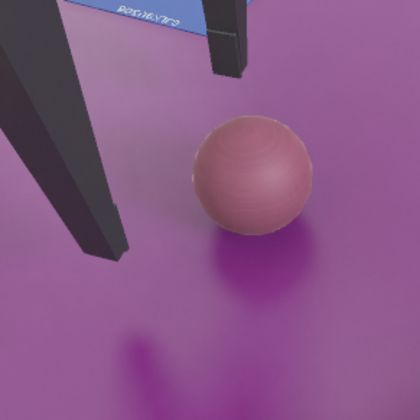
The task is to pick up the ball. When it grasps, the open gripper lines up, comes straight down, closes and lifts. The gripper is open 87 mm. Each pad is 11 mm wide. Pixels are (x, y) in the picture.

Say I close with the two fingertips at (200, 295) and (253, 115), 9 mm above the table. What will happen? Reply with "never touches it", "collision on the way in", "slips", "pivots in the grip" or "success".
success
